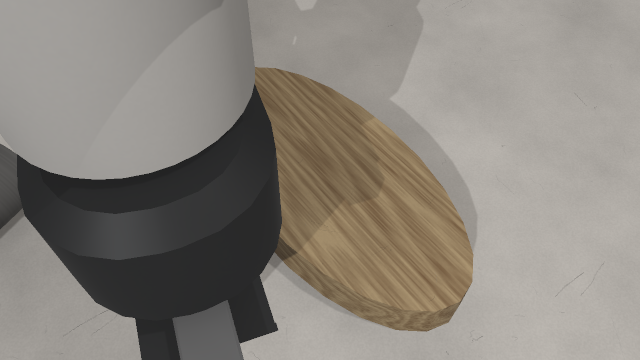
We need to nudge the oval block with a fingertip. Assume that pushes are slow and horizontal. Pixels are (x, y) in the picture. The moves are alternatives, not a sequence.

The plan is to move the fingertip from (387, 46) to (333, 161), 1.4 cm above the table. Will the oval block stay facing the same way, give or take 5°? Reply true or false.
true

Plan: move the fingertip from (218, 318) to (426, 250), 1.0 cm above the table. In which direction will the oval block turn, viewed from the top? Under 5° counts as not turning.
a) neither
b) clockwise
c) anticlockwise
c

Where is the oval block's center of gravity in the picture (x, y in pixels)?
(327, 181)
